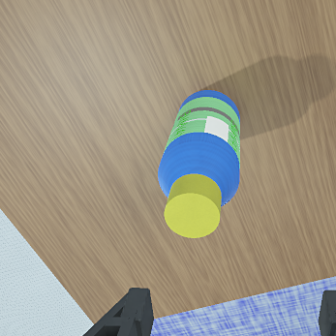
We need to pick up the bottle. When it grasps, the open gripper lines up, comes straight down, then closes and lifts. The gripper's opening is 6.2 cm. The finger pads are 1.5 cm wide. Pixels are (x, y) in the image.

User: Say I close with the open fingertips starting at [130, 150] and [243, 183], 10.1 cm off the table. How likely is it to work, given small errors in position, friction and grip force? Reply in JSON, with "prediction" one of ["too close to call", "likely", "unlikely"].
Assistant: {"prediction": "too close to call"}
